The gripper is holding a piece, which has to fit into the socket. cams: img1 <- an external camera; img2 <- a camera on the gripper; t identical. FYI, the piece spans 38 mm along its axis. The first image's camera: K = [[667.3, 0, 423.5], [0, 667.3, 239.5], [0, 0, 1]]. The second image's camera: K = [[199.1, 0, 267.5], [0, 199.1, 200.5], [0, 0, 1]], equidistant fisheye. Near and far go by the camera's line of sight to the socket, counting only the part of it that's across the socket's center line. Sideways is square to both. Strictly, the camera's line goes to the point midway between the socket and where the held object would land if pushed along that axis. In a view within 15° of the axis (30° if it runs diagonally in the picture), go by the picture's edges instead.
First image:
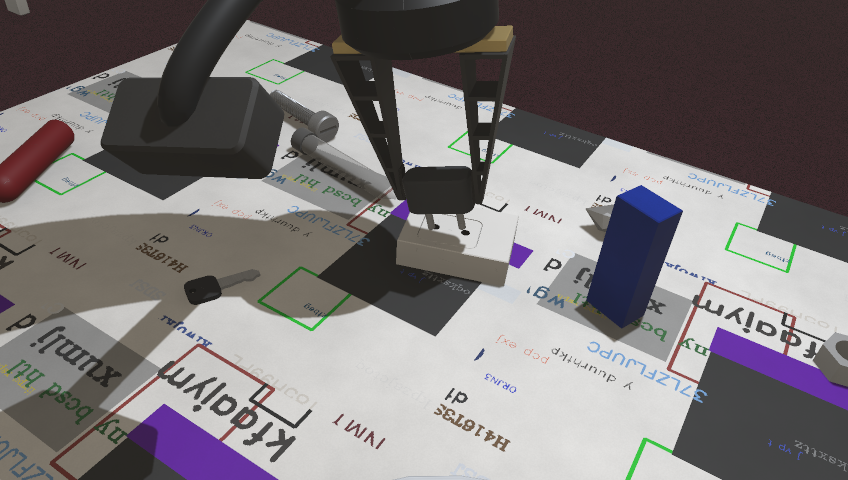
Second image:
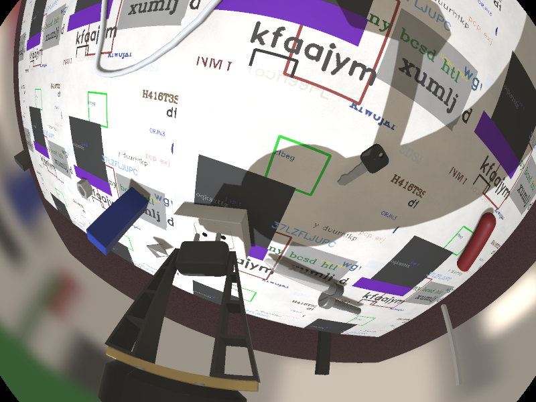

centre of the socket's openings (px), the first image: [450, 229]
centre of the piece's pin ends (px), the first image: [447, 228]
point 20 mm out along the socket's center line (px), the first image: [453, 203]
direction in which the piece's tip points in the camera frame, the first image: [0.18, 0.80, 0.57]
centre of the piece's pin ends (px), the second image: [208, 234]
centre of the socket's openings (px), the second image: [213, 236]
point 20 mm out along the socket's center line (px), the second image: [205, 252]
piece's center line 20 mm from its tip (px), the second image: [204, 251]
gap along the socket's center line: 9.0 mm
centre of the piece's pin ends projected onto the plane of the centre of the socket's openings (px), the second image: [212, 227]
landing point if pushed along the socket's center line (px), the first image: [445, 239]

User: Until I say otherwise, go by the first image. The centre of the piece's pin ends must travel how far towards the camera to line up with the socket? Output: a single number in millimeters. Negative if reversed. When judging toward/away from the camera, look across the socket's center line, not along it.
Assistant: -10.6

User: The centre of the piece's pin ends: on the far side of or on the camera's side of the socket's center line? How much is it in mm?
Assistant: 10.6 mm to the camera's side

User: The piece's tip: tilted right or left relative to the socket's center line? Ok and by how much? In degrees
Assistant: 14° right

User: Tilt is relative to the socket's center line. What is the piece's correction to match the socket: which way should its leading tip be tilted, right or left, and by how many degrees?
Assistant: Left, 14 degrees

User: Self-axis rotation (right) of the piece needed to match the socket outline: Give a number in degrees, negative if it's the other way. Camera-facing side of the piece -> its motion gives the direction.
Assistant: 1

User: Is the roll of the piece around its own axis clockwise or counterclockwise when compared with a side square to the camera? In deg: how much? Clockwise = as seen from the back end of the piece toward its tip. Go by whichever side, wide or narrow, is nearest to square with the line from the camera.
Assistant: 20° clockwise

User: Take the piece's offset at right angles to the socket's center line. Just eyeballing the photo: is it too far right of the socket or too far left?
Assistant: It's too far left.

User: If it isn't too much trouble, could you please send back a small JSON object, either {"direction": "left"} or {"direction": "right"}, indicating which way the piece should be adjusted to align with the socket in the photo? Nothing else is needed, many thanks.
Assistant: {"direction": "right"}

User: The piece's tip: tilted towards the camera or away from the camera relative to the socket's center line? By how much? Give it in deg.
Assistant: 2° towards

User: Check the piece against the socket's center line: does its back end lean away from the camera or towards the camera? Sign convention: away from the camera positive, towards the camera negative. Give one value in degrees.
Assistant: 2

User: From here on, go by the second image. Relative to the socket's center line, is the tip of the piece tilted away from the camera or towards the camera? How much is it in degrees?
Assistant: 8° away

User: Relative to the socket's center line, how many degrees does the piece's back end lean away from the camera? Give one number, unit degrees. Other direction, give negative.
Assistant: -8
